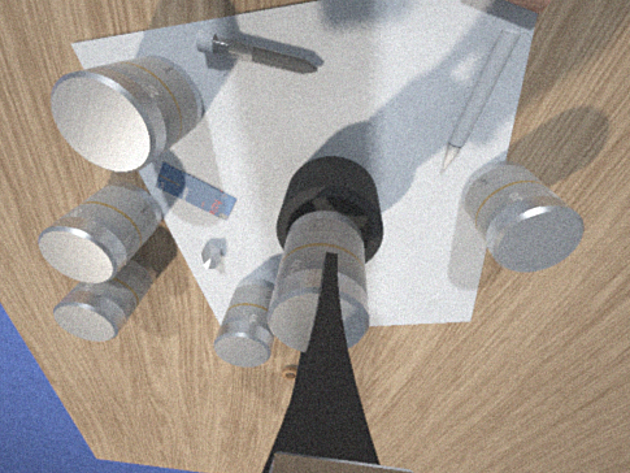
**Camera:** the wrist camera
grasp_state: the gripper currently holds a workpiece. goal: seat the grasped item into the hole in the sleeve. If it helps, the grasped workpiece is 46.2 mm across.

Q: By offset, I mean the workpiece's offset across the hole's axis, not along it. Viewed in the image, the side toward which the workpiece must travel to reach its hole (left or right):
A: Right

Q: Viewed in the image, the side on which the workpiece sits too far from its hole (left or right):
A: Left

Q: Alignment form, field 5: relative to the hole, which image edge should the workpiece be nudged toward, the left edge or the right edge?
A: Right edge
